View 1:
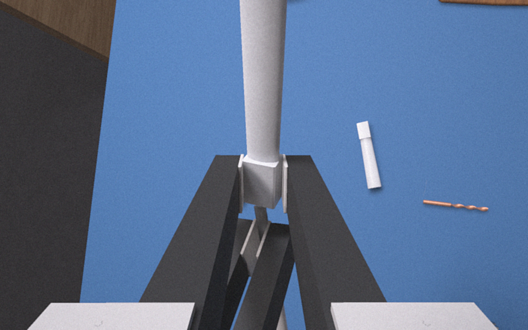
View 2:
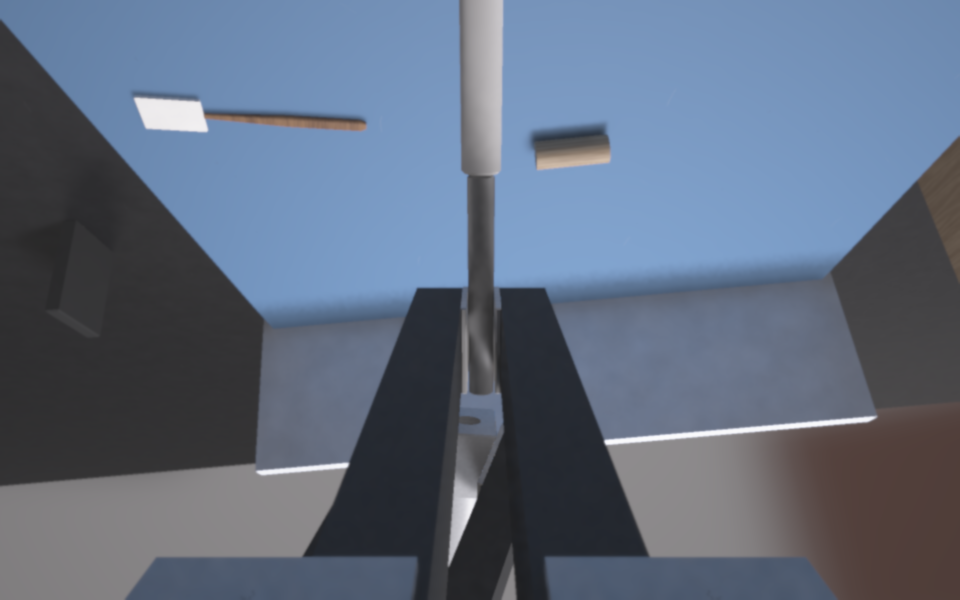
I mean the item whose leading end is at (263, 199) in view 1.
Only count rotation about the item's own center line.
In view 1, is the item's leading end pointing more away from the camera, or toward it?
away

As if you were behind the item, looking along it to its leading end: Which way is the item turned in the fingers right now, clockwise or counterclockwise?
clockwise

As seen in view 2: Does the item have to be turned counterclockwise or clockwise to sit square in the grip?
clockwise

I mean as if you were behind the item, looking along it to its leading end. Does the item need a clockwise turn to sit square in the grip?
no

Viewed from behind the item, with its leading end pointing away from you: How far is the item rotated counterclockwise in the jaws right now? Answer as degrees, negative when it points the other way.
-21
